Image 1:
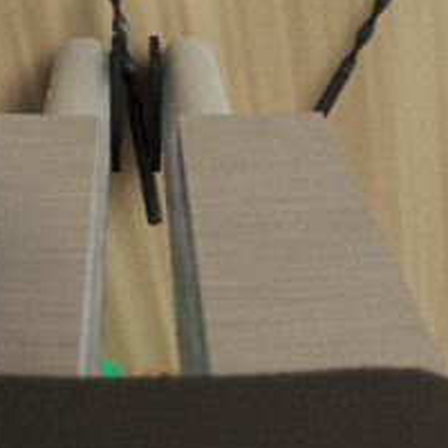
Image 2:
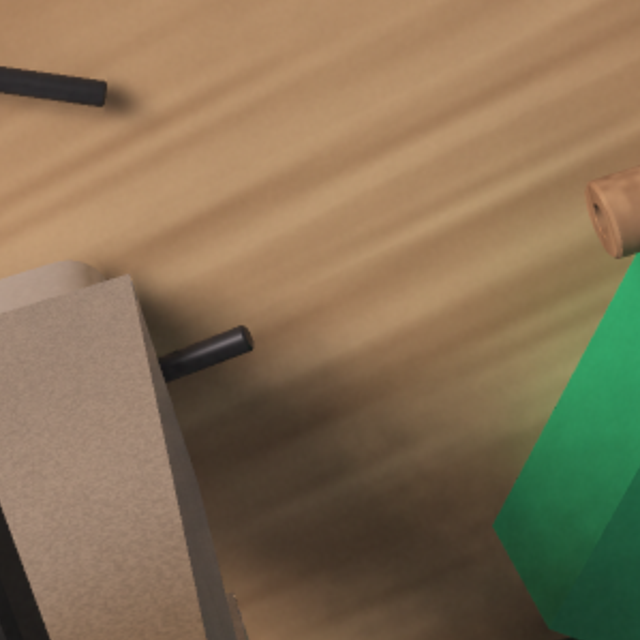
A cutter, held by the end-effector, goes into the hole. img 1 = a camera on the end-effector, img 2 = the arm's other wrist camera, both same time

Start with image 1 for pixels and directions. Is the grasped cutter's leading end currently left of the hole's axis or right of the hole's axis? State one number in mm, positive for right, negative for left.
0
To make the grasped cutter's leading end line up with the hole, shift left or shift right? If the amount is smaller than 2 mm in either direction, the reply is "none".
none
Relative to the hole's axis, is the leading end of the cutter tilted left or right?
right
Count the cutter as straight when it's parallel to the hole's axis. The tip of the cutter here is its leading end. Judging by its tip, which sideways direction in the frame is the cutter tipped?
Right
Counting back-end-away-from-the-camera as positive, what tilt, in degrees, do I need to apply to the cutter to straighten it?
-11 degrees
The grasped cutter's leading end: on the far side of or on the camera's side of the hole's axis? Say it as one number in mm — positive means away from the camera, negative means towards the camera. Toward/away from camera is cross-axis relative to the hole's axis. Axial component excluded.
0
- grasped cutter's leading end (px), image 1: [155, 223]
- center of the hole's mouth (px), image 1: [160, 376]
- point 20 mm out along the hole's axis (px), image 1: [159, 305]
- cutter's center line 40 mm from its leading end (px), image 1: [120, 28]
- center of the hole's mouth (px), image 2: [600, 221]
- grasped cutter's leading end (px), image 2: [249, 337]
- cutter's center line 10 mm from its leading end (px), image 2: [171, 366]
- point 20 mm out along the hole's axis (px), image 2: [423, 277]
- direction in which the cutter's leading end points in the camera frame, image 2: [0.85, -0.38, -0.36]
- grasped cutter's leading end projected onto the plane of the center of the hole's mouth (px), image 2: [602, 224]
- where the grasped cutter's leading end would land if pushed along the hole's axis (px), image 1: [159, 377]
